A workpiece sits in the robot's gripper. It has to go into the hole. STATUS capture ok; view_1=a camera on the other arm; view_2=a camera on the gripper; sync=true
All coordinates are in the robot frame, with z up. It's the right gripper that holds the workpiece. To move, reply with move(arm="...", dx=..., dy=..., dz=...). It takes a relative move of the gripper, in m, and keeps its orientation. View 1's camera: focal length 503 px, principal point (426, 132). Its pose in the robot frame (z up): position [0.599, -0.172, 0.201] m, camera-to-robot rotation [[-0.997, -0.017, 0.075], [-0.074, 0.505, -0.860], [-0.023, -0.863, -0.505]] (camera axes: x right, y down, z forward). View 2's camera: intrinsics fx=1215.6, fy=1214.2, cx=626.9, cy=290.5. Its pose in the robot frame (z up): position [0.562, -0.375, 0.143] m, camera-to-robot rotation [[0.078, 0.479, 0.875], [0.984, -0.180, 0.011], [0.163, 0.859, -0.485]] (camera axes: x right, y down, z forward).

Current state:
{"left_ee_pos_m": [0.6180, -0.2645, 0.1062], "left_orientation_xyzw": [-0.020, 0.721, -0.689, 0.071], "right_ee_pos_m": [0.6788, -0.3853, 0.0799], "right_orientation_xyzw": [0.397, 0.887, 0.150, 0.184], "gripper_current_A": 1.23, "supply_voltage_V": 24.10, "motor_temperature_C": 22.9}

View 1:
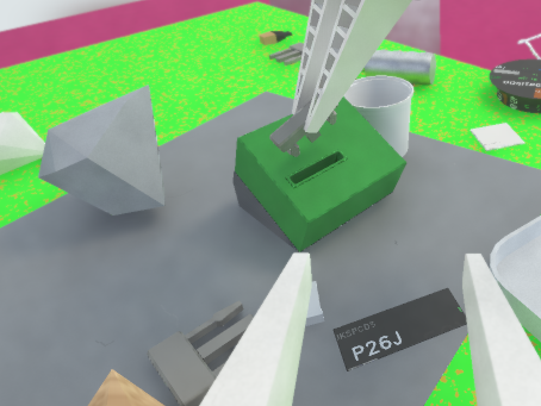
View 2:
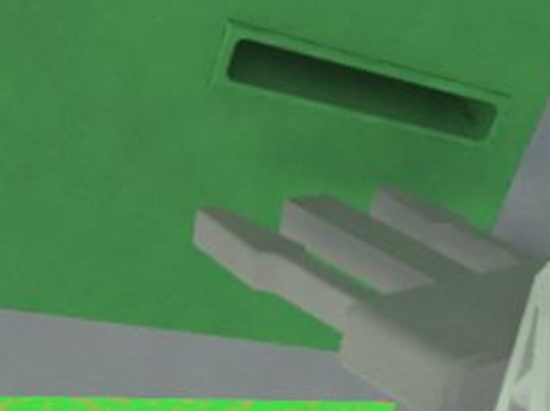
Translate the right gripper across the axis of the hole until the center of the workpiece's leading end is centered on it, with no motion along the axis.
move(arm="right", dx=-0.0060, dy=0.0125, dz=-0.0063)
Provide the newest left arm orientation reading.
[-0.020, 0.721, -0.689, 0.071]
